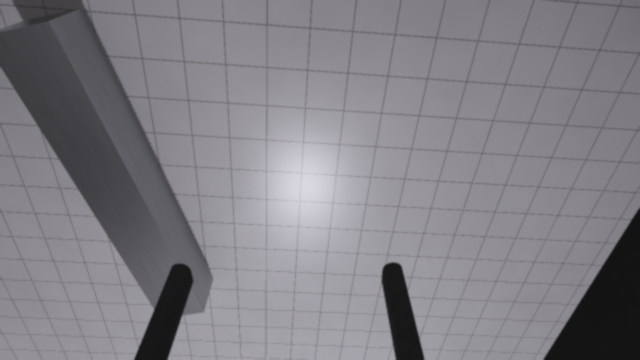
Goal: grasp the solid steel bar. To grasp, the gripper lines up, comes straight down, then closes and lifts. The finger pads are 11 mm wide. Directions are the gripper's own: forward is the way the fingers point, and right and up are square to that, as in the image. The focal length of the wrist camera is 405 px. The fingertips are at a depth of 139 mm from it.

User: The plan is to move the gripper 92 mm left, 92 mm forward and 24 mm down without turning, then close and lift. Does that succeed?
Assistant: Yes.

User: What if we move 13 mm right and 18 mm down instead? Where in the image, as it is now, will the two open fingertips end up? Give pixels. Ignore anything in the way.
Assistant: (236, 309) and (413, 308)

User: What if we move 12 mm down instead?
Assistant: (197, 298) and (378, 297)
